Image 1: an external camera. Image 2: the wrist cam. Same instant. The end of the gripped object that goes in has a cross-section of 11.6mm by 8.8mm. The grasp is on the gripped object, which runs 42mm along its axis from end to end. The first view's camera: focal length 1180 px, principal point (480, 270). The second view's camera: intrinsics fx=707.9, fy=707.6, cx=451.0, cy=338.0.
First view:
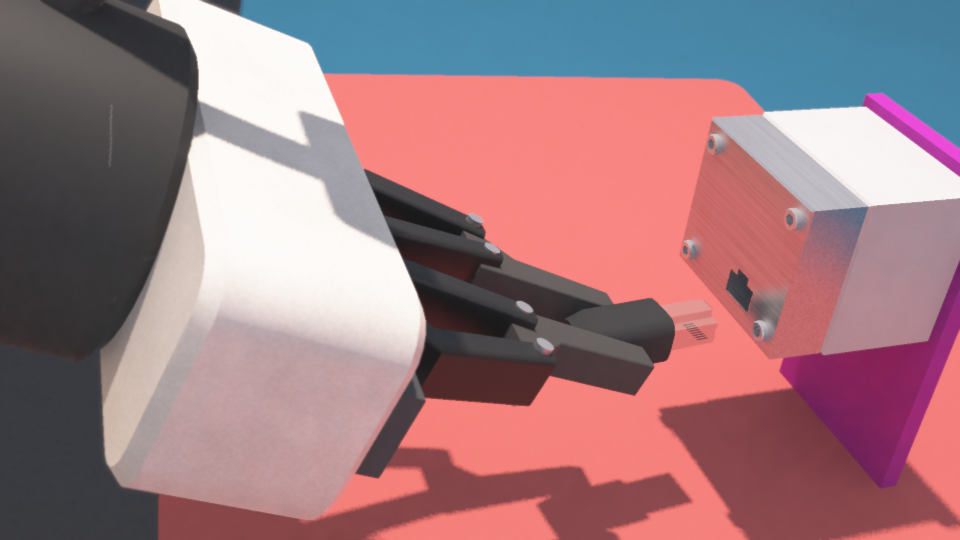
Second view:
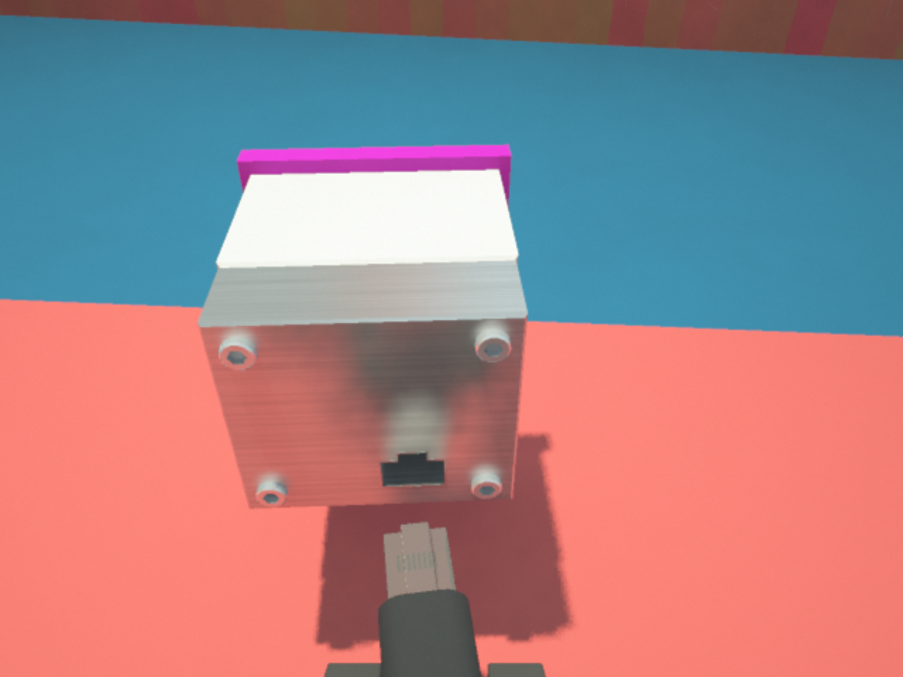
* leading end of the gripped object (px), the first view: (704, 320)
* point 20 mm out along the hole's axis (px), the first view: (674, 298)
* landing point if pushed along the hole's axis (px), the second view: (414, 503)
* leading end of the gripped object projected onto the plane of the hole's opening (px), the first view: (731, 317)
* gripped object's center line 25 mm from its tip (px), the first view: (626, 335)
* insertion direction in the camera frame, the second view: [-0.05, -0.62, 0.78]
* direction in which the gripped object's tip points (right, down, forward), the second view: [-0.14, -0.62, 0.78]
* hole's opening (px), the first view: (739, 290)
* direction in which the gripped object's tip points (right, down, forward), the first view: [0.91, -0.14, 0.40]
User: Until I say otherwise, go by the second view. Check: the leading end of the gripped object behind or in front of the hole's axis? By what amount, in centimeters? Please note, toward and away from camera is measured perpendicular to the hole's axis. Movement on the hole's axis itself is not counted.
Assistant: behind, 0.89 cm
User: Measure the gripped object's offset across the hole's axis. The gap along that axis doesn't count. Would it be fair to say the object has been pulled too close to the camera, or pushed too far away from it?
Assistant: pushed
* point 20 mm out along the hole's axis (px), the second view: (413, 565)
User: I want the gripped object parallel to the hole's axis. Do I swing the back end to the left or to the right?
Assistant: left
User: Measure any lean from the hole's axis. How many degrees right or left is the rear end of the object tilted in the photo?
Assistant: 5° right.
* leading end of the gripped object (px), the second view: (415, 540)
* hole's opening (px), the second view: (413, 473)
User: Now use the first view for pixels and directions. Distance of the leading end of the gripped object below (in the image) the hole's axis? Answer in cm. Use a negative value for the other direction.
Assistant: 0.70
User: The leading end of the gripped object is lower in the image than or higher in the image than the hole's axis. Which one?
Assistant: lower
